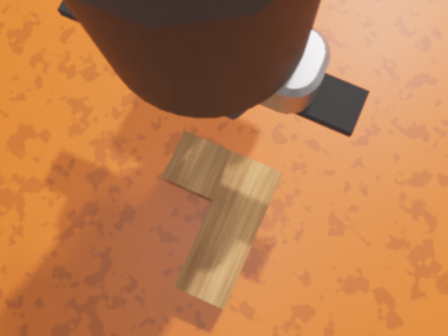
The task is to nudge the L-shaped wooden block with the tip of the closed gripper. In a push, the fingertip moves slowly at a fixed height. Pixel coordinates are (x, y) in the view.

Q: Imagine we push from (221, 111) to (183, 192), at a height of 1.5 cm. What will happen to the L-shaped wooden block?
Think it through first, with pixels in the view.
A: In the view, it goes mostly down.
The center of mass is at (221, 212).
The push's line passes left of the center of mass.
Pushing down, left of the center of mass, turns it counterclockwise.
Answer: It slides, and turns counterclockwise by about 20° (seen from above).
